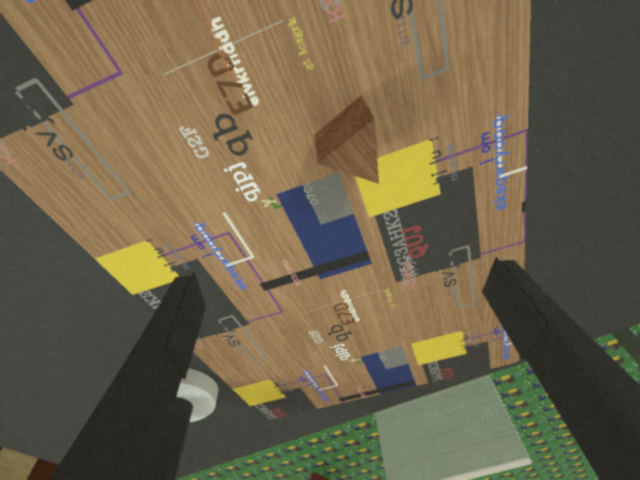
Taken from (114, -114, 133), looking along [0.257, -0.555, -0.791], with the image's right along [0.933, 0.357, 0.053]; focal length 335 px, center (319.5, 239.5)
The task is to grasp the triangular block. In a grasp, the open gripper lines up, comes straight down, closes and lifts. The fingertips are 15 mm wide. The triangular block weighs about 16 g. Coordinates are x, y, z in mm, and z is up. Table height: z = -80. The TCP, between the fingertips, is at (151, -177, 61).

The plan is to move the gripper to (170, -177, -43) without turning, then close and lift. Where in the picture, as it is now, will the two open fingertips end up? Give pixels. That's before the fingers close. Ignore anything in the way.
(277, 161) and (431, 155)

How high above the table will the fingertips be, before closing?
37 mm

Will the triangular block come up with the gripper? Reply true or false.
true

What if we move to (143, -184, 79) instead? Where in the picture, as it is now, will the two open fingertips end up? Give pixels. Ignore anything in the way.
(148, 348) and (477, 330)

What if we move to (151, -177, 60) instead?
(201, 287) and (486, 272)

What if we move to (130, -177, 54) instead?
(135, 257) and (423, 243)

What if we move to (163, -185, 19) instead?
(249, 234) and (453, 225)

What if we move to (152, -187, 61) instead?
(198, 310) and (471, 296)

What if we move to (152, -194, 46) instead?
(205, 291) and (443, 279)

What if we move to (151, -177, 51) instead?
(208, 266) and (474, 253)
